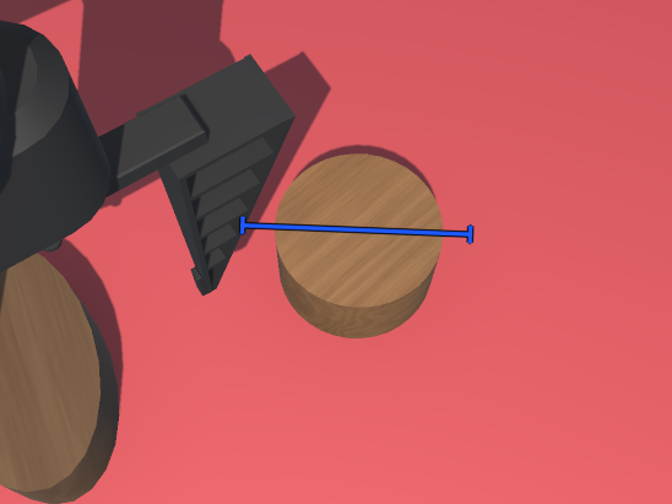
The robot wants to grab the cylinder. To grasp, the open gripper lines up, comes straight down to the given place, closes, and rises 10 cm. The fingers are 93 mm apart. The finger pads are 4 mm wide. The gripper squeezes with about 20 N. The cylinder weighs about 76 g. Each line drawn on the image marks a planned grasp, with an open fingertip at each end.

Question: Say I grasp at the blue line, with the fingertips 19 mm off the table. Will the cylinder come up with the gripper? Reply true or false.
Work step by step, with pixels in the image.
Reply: Open fingertips: [242, 225] and [470, 234]
Way in: clear.
The fingers overlap it by 19 mm from their tips.
Width at the pads: 63 mm
Once gripped, the pads press on it about 10° from head-on.
Weight: about 76 g
Center of mass: [357, 247], 8 mm horizontally from the middle of where it's gripped
The pads can hold that.
Answer: true
